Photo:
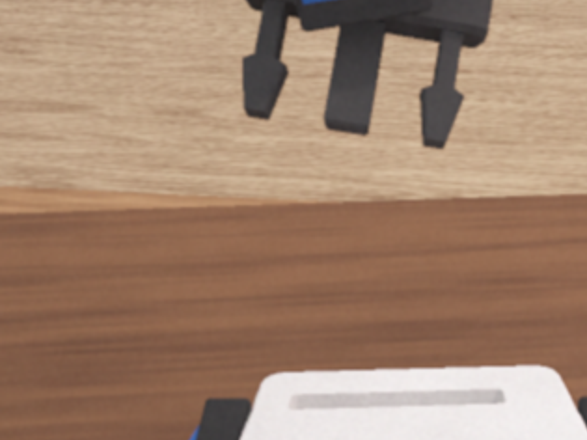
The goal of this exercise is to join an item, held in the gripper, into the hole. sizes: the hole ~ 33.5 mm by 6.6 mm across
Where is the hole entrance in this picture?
(397, 398)
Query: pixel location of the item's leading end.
(345, 129)
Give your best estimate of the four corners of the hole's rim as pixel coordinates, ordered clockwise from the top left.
(291, 394), (502, 388), (507, 403), (287, 410)
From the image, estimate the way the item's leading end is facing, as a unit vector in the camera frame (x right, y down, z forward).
[-0.15, 0.98, -0.16]
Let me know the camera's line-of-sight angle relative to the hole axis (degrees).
69°
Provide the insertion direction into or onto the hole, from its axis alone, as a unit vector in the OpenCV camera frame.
[0.01, 0.99, 0.15]
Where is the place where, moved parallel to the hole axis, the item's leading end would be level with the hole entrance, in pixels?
(351, 401)
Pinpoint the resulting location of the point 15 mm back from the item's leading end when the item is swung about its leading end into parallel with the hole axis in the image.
(343, 26)
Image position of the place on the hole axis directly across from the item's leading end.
(394, 128)
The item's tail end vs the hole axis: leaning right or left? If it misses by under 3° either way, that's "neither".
Right
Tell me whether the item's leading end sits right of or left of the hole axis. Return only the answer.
Left
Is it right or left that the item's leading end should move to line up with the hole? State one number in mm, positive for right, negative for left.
7
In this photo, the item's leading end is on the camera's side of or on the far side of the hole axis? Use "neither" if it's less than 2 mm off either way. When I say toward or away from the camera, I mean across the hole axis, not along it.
neither
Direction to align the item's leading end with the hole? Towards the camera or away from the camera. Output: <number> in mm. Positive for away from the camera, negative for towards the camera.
0
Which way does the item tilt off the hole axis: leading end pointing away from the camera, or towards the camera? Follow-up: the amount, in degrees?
Towards, 17°
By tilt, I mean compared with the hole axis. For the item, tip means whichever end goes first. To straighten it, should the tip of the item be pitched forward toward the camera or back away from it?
The tip should be pitched back away from the camera.
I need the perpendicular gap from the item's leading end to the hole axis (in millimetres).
7 mm
